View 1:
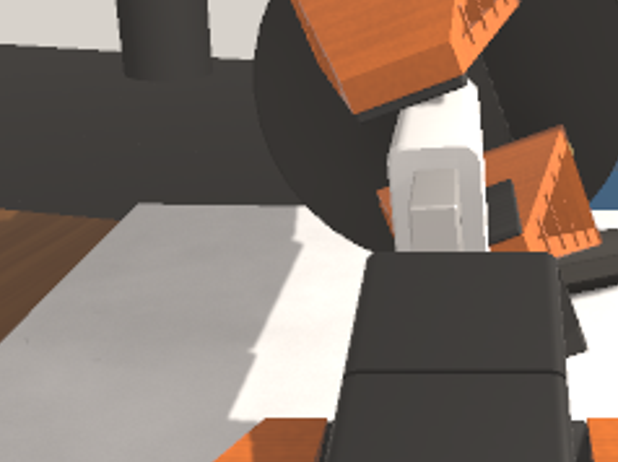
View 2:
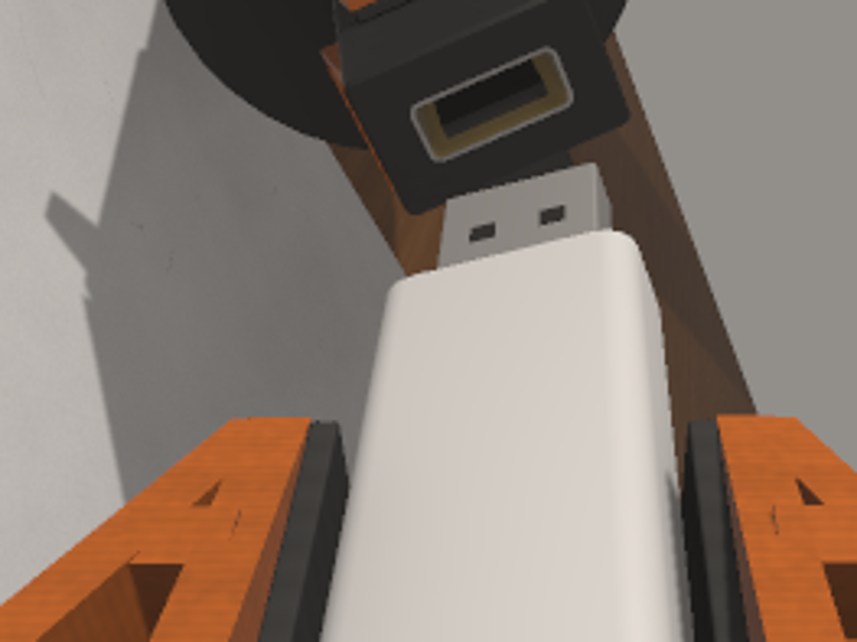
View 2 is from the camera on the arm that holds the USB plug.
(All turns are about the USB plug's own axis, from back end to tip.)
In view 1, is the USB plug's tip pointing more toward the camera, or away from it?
toward
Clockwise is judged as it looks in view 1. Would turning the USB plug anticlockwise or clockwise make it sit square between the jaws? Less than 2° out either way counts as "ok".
anticlockwise
